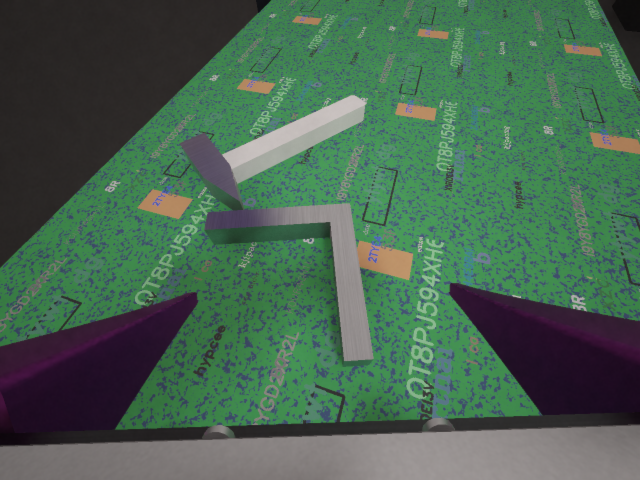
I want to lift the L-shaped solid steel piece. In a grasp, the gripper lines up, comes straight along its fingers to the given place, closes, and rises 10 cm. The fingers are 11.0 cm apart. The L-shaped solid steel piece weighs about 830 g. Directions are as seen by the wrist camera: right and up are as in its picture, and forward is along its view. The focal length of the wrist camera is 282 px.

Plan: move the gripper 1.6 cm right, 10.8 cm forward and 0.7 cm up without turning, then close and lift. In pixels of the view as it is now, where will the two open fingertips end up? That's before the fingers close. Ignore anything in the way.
(274, 262) and (408, 257)

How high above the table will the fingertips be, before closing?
1.2 cm

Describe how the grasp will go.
It's held firmly, and lifts cleanly.
